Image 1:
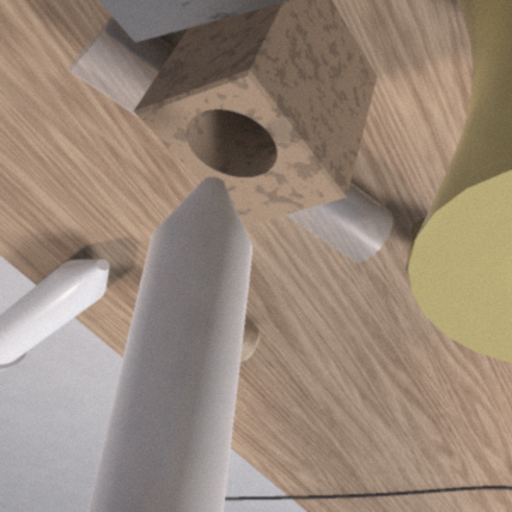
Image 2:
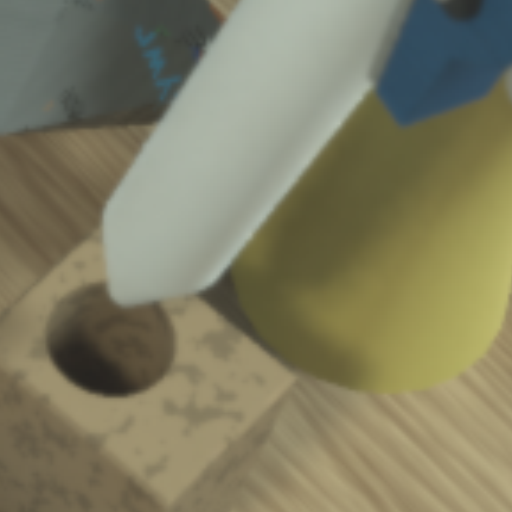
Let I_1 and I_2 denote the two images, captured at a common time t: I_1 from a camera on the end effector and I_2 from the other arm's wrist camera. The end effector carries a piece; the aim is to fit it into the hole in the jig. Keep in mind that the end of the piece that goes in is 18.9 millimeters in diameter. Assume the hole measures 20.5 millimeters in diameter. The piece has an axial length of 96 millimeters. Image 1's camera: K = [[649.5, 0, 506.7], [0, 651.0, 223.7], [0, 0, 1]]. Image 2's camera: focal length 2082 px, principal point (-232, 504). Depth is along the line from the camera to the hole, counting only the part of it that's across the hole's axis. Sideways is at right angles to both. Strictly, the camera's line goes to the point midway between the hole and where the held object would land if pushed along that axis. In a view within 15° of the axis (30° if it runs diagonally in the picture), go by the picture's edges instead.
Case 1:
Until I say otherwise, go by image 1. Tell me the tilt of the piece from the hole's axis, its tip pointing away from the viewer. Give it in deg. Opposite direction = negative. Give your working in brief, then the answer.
If it were straight, the piece would be seen about 48° from end-on
It's seen about 49° from end-on
Its tail end leans 49 - 48 = 1° away from the viewer, so its tip points toward the viewer
=> -1
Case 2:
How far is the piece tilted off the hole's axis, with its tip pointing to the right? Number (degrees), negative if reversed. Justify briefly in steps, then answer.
Tip at (213, 183)
50 mm back along its center line: (176, 400)
If it were straight, that would be at (117, 389)
The difference has a component of 59.6 px to the right
At about 6.44 px/mm, that's 59.6 / 6.44 = 9.3 mm
Its tail end leans asin(9.3 / 50) = 11° that way, so its tip points to the left
=> -11
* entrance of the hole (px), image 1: (232, 145)
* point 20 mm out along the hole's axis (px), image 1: (204, 205)
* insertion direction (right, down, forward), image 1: [0.01, -0.72, 0.69]
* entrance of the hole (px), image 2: (110, 338)
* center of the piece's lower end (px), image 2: (124, 292)
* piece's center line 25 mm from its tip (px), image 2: (186, 206)
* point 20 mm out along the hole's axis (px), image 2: (132, 271)
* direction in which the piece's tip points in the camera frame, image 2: [-0.19, 0.38, 0.90]
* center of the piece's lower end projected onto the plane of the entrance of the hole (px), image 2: (110, 337)
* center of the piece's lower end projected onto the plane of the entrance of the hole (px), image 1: (232, 144)
